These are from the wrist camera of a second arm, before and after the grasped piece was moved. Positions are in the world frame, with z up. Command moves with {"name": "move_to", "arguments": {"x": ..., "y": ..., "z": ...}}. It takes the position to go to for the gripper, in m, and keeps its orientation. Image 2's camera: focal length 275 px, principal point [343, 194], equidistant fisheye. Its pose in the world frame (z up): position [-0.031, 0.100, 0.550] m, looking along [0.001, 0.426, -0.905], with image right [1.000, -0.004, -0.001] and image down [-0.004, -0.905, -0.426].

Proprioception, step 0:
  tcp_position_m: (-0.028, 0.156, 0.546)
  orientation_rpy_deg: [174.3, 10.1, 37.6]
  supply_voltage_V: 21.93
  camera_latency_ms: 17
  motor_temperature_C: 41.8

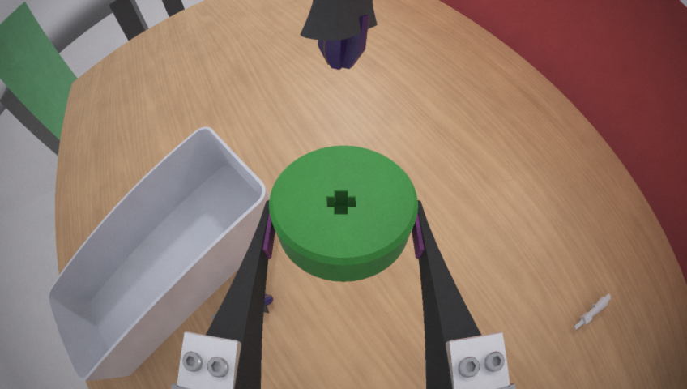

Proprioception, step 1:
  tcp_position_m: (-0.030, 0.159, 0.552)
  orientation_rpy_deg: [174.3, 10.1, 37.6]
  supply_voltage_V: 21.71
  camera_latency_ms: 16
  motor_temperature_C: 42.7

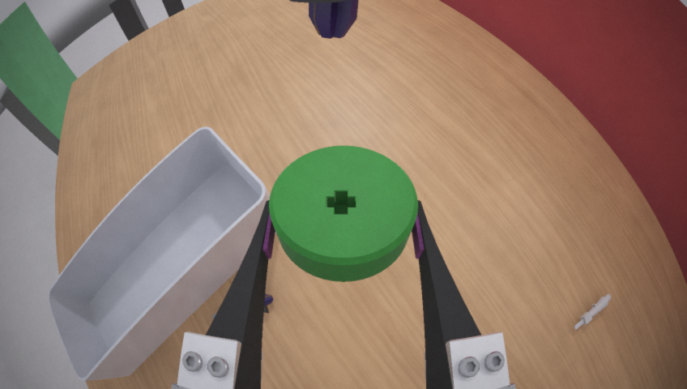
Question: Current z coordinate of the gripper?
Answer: 0.552 m
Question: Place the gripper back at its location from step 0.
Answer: {"name": "move_to", "arguments": {"x": -0.028, "y": 0.156, "z": 0.546}}
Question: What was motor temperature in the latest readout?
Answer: 42.7 C
